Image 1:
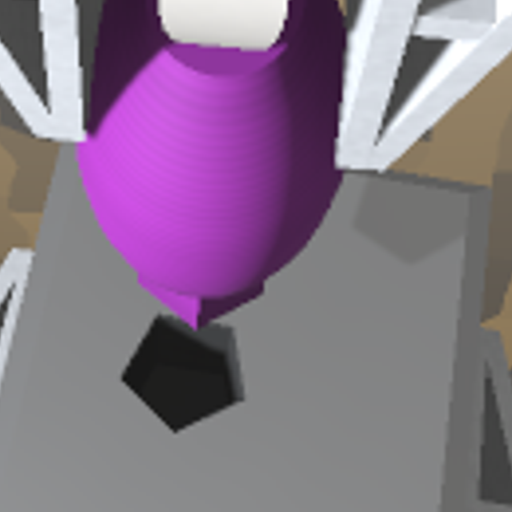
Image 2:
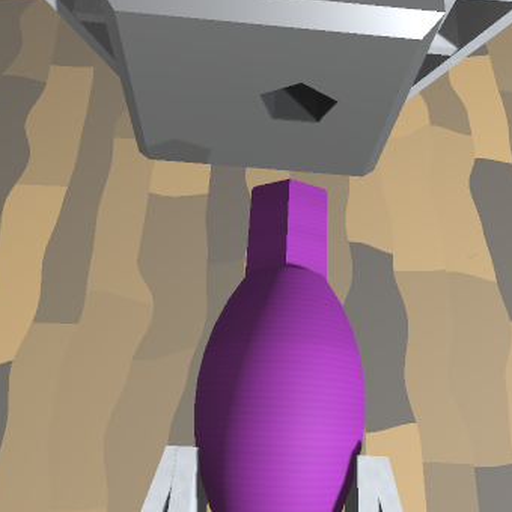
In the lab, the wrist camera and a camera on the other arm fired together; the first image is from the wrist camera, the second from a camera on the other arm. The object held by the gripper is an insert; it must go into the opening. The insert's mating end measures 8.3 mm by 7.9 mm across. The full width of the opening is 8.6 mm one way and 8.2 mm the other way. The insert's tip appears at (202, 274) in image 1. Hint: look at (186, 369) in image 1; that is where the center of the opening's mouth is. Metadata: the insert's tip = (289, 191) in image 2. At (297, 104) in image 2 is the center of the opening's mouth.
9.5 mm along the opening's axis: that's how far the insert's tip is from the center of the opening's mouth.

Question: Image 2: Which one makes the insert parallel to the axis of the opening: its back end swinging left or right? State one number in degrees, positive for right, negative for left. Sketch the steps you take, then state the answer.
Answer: Tip at (289, 191)
20 mm back along its center line: (280, 394)
If it were straight, that would be at (278, 393)
The difference has a component of 2.4 px right
At about 10.63 px/mm, that's 2.4 / 10.63 = 0.2 mm
Its back end leans asin(0.2 / 20) = 1° that way, so its tip points left
So: -1
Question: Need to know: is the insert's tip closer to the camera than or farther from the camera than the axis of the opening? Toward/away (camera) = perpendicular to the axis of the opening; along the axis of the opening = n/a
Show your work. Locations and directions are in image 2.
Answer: Image 2: tip at (289, 191), opening at (297, 104)
Image 1: tip at (202, 274), opening at (186, 369)
Let g be the gap along the axis, d the offset away from image 2's camera, and s the offset to the right in image 2
s ≈ -0.4 mm
In image 2 it looks 9.8 mm out along the axis: 0.85 g + 0.52 d = 9.8
In image 1 it looks 6.4 mm out along the axis: 0.36 g + 0.93 d + 0.02 s = 6.4
Solving: g = 9.6 mm, d = 3.2 mm
So: farther
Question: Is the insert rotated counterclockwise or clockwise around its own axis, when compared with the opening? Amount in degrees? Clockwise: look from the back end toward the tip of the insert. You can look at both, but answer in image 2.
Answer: counterclockwise, 5°
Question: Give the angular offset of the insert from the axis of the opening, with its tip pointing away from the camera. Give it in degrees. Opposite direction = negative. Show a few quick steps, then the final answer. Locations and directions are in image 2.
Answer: If it were straight, the insert would be seen about 67° from end-on
It's seen about 70° from end-on
Its back end leans 70 - 67 = 3° farther from the camera, so its tip points closer to the camera
So: -3
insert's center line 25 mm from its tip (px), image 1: (220, 59)
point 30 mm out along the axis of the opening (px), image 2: (282, 395)
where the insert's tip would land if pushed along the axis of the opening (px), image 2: (293, 118)
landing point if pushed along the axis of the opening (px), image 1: (196, 328)
